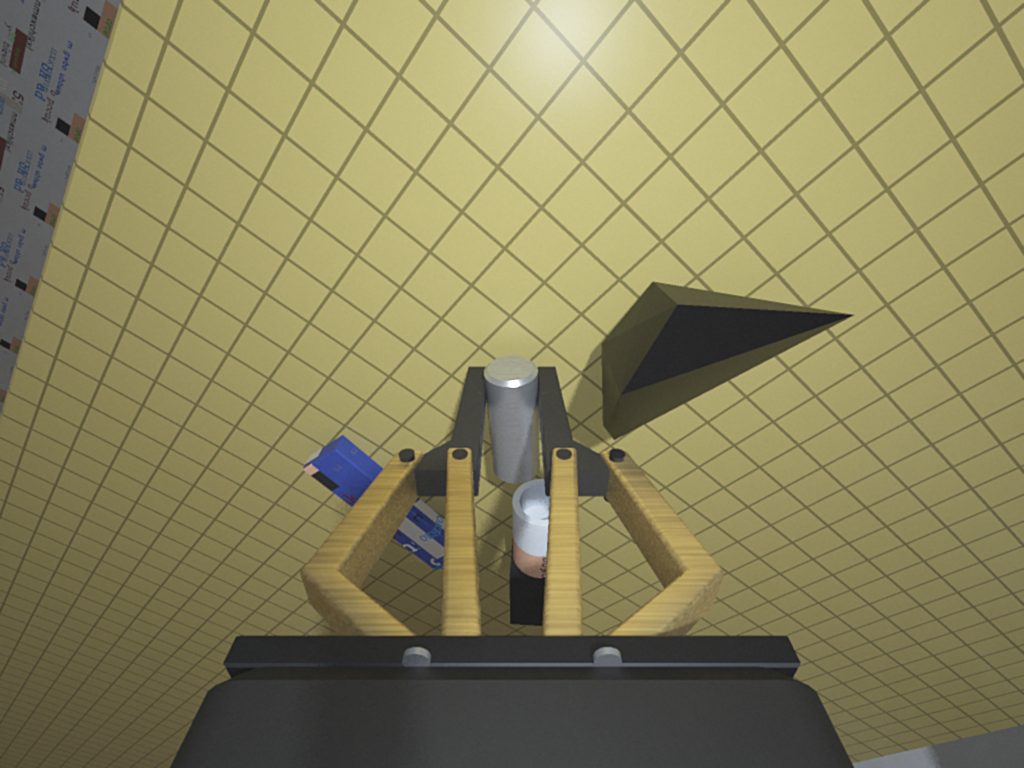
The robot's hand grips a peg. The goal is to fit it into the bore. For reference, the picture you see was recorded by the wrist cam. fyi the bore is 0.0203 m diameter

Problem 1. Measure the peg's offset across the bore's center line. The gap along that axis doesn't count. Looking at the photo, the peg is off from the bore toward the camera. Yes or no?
Yes
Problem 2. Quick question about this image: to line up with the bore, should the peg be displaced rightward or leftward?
It should be displaced rightward.
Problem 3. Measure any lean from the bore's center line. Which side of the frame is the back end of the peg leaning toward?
Left
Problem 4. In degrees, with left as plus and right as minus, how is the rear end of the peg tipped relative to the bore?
+2°
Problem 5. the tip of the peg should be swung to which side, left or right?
left
